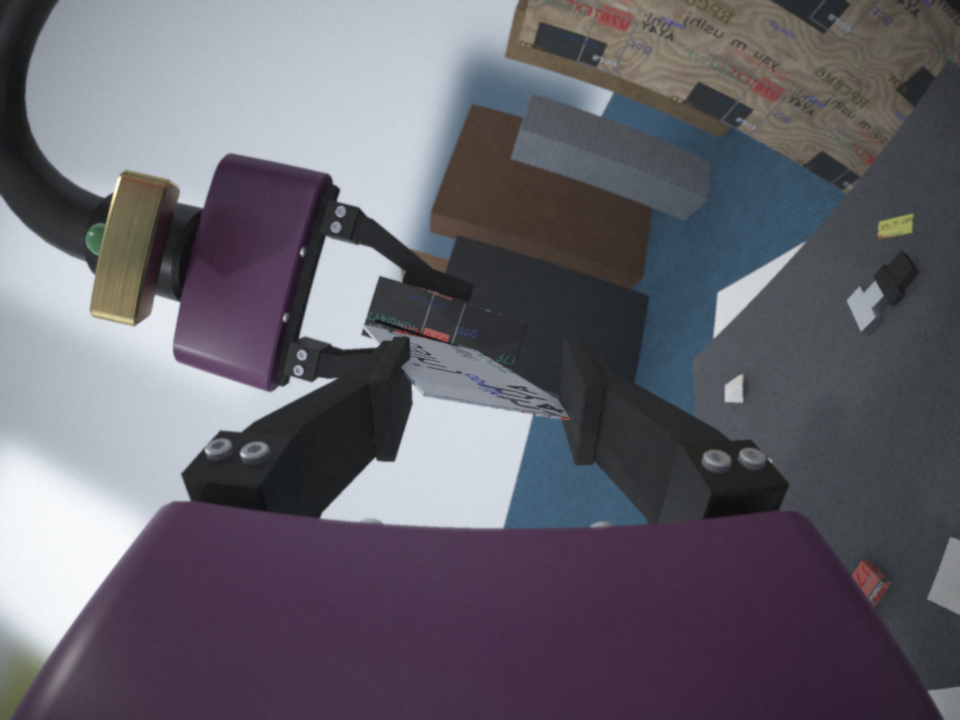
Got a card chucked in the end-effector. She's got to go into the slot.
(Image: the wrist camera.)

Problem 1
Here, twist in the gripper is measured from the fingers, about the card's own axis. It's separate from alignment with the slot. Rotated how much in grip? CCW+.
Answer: -17°
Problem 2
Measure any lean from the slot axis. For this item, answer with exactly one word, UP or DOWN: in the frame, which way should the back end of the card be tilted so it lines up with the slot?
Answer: UP
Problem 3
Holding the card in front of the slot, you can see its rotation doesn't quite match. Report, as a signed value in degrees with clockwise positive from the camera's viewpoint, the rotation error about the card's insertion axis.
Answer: -2 degrees
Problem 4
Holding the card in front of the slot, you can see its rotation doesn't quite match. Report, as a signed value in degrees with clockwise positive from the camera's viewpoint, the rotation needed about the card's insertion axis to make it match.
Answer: +2 degrees
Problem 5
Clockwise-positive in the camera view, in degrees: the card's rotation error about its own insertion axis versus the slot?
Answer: -2°
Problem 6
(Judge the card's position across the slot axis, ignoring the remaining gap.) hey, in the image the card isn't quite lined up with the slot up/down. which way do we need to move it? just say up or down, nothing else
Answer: down
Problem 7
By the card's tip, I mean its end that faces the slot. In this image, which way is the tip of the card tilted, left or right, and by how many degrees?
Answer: Left, 22 degrees
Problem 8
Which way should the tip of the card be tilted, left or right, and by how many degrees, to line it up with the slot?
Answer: Right, 22 degrees
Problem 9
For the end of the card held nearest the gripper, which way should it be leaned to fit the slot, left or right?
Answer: left
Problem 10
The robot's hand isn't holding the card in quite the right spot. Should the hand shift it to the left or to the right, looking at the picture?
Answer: It should shift it to the right.
